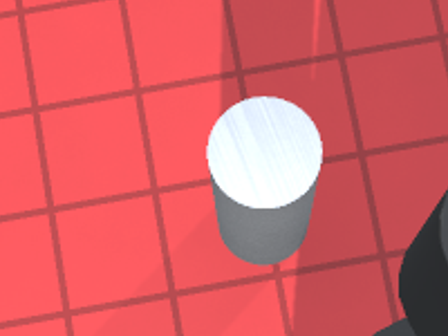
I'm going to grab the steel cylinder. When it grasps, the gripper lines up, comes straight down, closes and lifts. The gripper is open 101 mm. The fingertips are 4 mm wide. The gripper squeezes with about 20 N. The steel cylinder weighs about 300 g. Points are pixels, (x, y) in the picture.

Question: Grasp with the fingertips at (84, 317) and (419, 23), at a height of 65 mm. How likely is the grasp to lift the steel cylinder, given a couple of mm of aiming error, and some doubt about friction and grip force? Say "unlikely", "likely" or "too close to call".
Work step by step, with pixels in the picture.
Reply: Way in: clear.
The fingers overlap it by 18 mm from their tips.
Width at the pads: 24 mm
Once gripped, the pads press on it head-on.
Weight: about 300 g
Center of mass: (263, 190), 2 mm horizontally from the middle of where it's gripped
The pads can hold that.
Answer: likely
